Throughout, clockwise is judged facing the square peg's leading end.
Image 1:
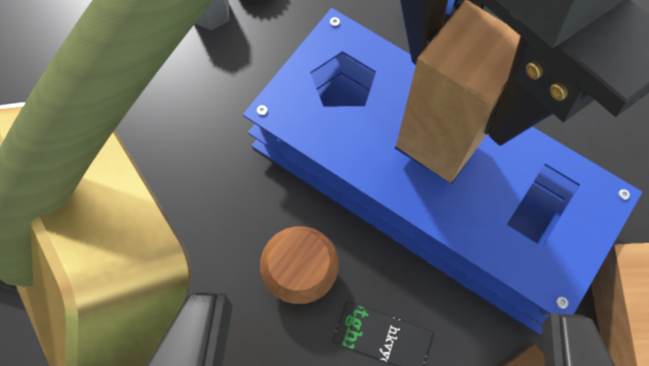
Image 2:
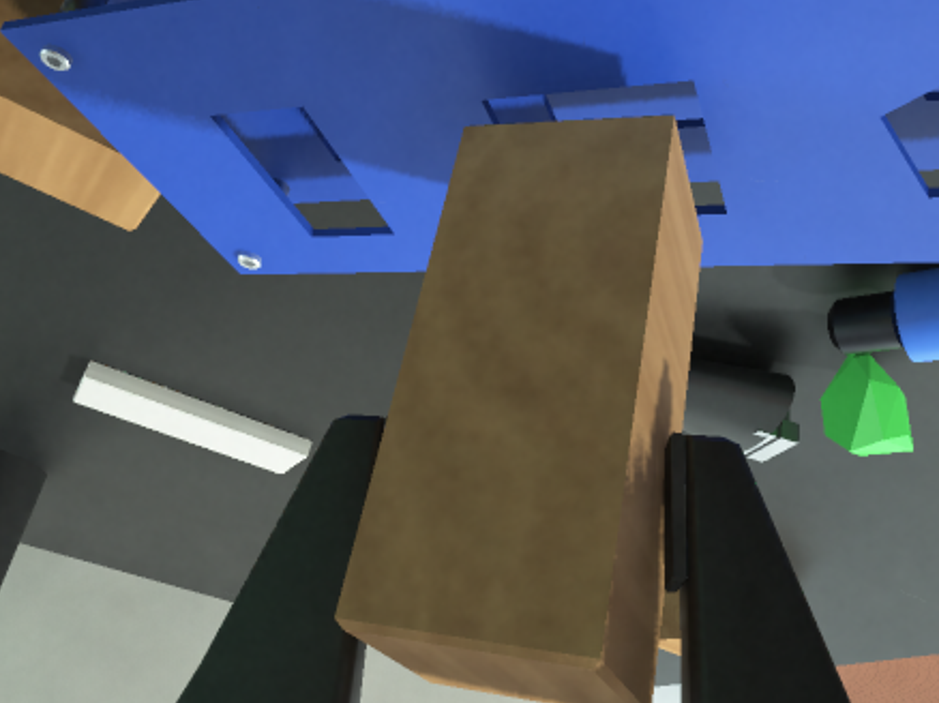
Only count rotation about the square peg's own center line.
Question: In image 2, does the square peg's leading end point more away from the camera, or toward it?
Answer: Away

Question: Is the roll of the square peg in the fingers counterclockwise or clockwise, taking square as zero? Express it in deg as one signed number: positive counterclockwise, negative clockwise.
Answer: -16

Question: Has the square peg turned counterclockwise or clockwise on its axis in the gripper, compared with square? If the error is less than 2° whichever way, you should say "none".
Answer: Clockwise
